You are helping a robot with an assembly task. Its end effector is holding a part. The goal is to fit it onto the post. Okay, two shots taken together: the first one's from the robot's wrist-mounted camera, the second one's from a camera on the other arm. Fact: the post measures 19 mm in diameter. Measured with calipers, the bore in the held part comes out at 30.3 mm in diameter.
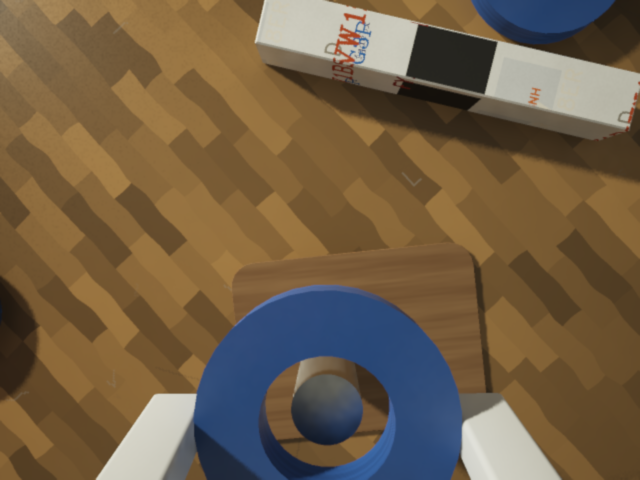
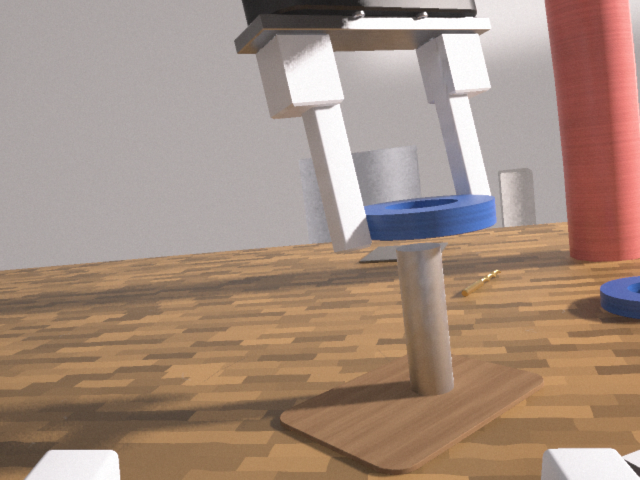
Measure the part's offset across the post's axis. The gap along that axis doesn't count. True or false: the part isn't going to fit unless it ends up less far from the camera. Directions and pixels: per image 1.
False
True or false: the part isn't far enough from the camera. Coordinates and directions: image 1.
True
